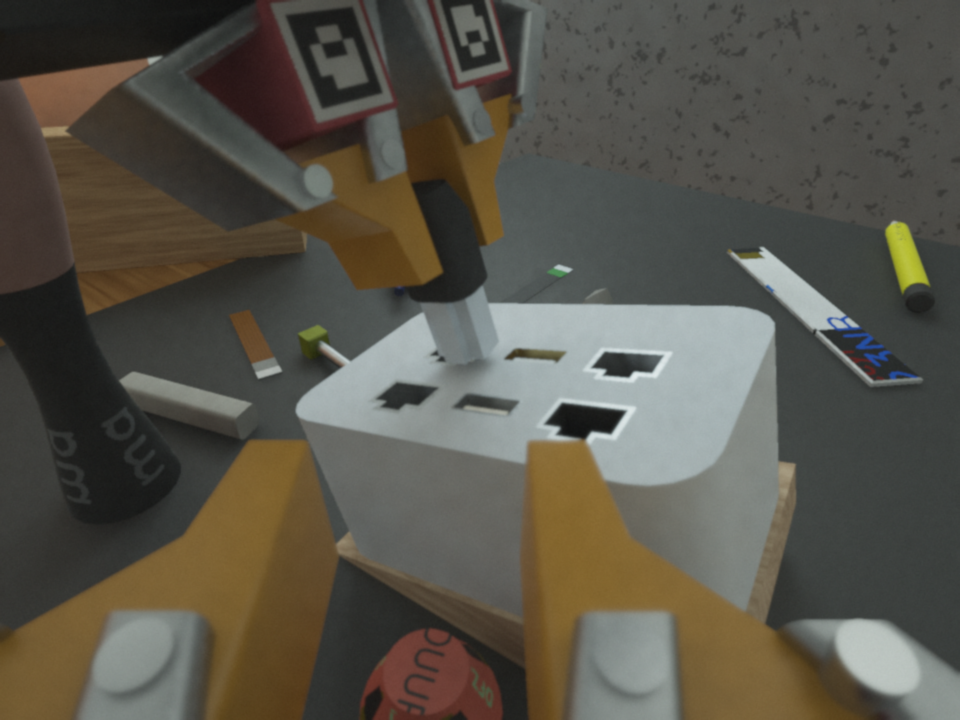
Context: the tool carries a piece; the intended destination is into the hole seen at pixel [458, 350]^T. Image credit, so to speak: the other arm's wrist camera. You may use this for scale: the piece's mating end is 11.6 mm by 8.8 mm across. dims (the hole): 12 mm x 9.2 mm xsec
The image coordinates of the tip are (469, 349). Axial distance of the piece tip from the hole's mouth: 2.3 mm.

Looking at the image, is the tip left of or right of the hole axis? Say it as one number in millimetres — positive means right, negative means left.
2.3

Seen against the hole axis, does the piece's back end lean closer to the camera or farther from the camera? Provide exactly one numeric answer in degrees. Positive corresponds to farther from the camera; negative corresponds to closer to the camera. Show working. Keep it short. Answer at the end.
Tip at (469, 349)
30 mm back along its center line: (425, 217)
If it were straight, that would be at (430, 212)
The difference has a component of 3.0 px closer to the camera
At about 1.01 px/mm, that's 3.0 / 1.01 = 3.0 mm
Its back end leans asin(3.0 / 30) = 6° that way, so its tip points farther from the camera
Final answer: -6

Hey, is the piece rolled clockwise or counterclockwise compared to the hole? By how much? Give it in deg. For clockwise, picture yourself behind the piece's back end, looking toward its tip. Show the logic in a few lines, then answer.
Across its tip, its midline runs from (447, 348) to (492, 351)
Matched to the hole, that would run from (448, 347) to (491, 352)
So it's rolled about 2° counterclockwise
Final answer: counterclockwise, 2 deg

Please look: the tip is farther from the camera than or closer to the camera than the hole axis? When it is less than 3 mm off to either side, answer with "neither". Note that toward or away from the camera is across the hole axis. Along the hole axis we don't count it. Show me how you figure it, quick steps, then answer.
Tip at (469, 349), hole at (458, 350)
Gap along the axis ≈ 2.3 mm
Pushed straight in, it lands at (472, 359)
Its miss has a component of 12.4 px closer to the camera
Scale that way ≈ 1.87 px/mm
Offset = 12.4 / 1.87 = 6.6 mm
Final answer: closer

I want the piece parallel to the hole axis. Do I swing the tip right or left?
left

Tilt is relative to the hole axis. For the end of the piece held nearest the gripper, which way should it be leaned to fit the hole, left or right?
right

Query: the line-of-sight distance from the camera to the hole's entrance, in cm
13.2 cm

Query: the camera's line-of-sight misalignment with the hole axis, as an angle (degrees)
66 deg

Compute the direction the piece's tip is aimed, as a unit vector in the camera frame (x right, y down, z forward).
[0.26, 0.81, 0.52]
